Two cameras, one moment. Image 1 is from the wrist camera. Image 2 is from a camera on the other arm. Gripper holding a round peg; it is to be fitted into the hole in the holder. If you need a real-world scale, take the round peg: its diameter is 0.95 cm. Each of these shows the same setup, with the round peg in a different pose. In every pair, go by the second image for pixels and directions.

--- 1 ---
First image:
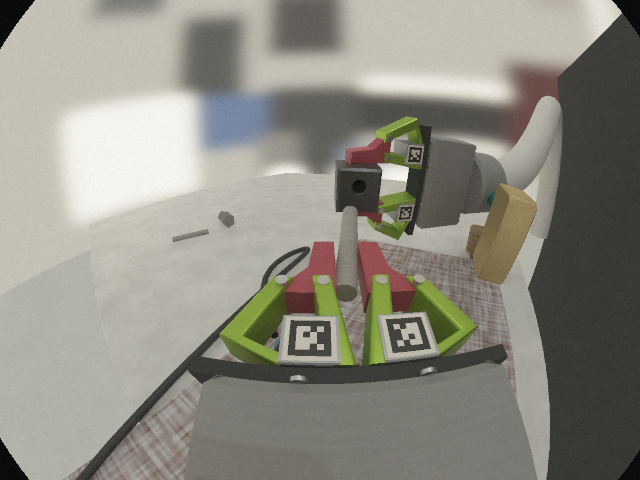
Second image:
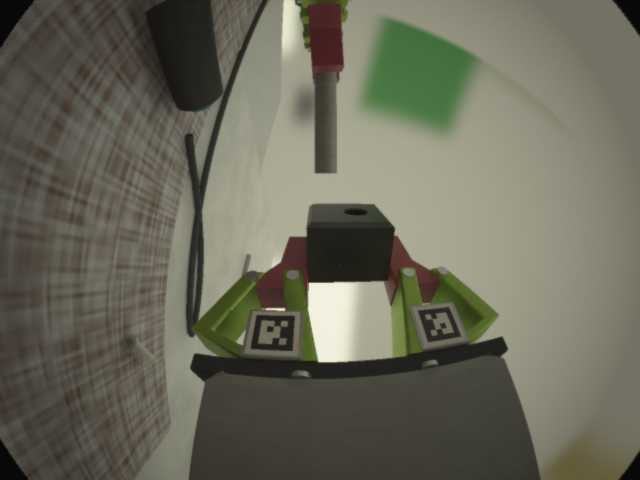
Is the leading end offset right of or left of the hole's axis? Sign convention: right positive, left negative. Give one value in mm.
-13.0
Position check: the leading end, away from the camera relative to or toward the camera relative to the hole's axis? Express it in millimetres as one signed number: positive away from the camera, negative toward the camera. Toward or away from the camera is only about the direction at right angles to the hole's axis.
6.1
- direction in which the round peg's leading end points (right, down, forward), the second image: [0.00, 0.96, 0.28]

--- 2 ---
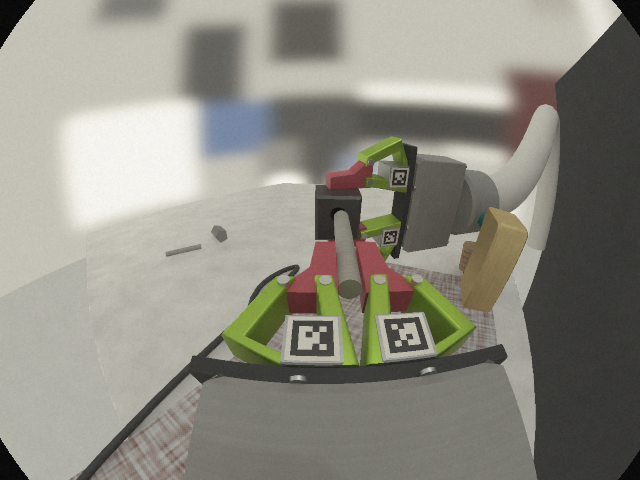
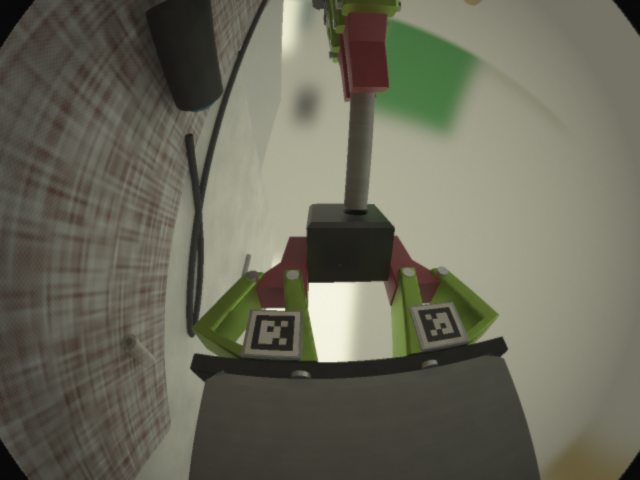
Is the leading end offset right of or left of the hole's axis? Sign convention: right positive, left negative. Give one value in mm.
-0.2
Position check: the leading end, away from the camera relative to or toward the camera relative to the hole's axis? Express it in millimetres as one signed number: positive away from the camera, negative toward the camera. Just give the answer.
-1.8
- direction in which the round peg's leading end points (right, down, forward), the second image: [-0.05, 0.93, 0.37]

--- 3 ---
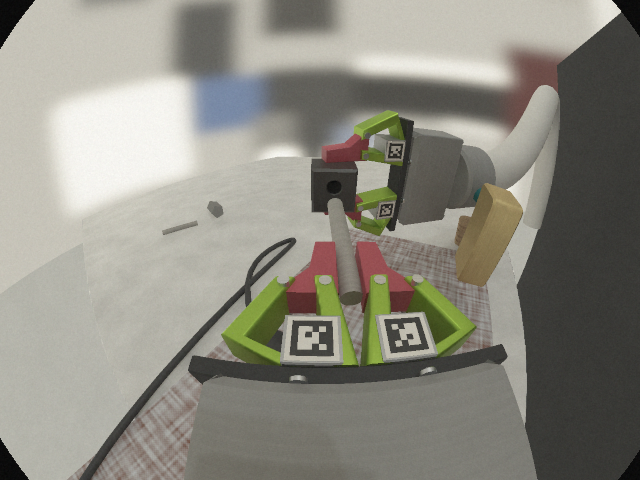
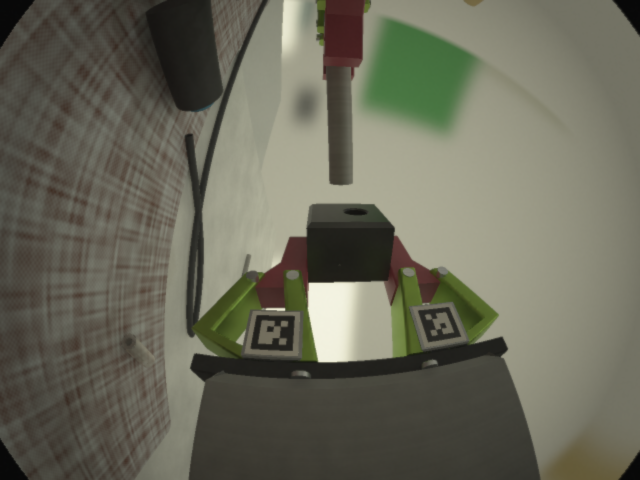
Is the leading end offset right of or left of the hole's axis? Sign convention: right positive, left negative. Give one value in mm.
-6.3
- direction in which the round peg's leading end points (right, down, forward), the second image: [0.03, 0.90, 0.43]

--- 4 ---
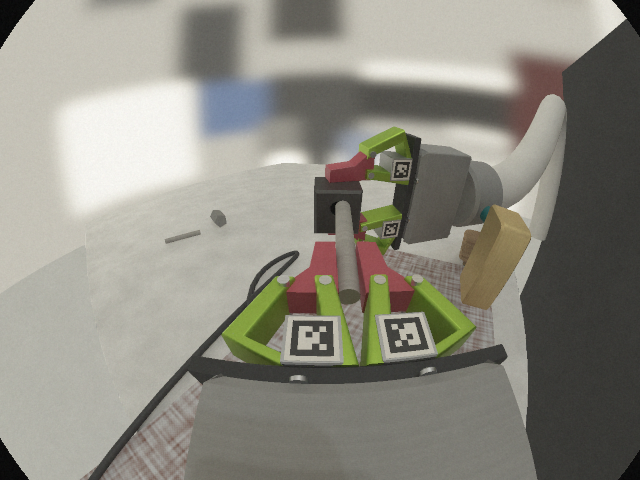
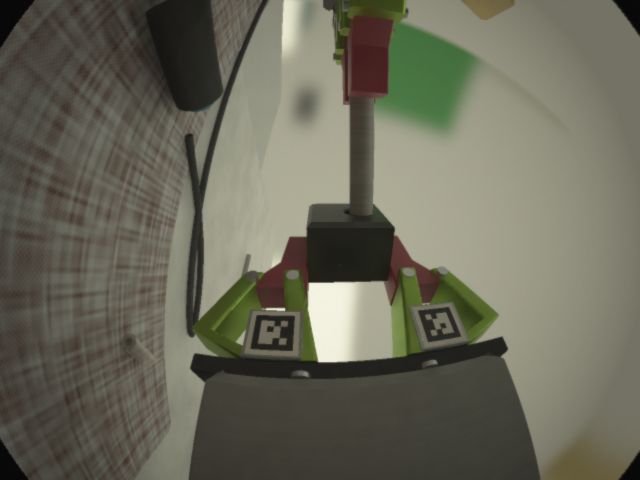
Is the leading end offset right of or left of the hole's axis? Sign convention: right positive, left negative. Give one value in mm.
2.2
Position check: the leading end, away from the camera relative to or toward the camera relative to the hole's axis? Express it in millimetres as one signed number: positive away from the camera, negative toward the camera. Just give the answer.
-2.6
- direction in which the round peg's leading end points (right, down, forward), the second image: [0.01, 0.93, 0.36]
